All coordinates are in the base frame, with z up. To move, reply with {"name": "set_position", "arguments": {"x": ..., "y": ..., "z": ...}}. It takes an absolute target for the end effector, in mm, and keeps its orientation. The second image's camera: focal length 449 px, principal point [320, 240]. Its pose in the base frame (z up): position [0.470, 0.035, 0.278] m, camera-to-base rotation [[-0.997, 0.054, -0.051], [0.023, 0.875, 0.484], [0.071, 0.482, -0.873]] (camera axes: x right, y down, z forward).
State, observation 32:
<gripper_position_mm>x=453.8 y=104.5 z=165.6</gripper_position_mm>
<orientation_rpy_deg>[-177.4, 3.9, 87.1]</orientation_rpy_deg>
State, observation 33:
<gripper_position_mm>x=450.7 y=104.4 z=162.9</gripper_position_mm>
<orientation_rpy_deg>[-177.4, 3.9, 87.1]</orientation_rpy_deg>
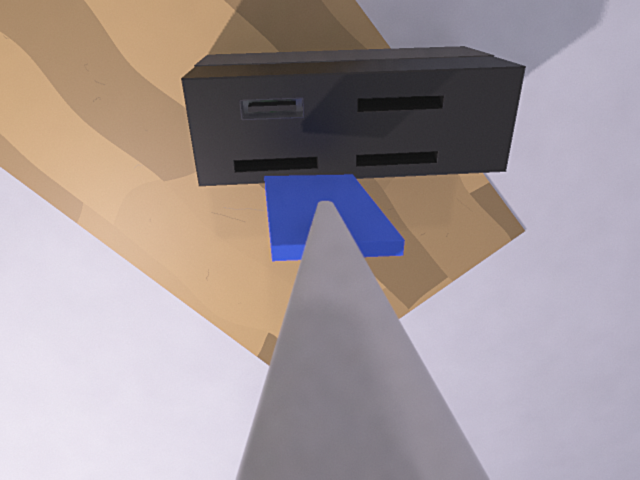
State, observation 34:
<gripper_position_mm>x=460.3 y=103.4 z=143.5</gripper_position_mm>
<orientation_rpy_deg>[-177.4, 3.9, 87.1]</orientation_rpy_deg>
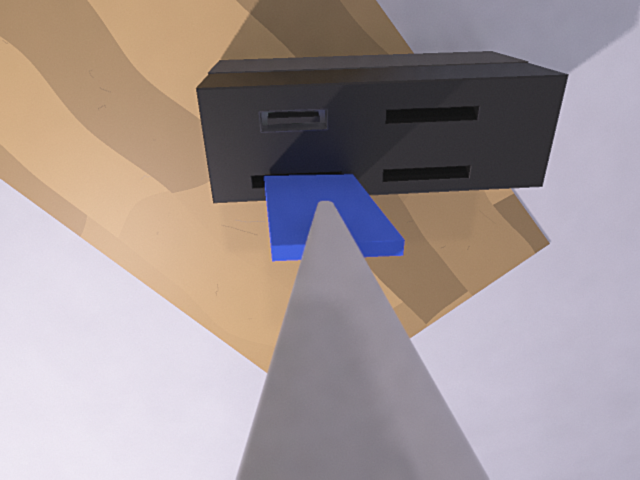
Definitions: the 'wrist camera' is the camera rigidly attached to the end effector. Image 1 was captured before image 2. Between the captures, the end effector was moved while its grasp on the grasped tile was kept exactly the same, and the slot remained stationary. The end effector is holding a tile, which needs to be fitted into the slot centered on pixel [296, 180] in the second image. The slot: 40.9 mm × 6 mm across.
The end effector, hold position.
{"name": "set_position", "arguments": {"x": 460.3, "y": 103.4, "z": 143.5}}
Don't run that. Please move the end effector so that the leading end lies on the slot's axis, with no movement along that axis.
{"name": "set_position", "arguments": {"x": 465.8, "y": 103.4, "z": 143.5}}
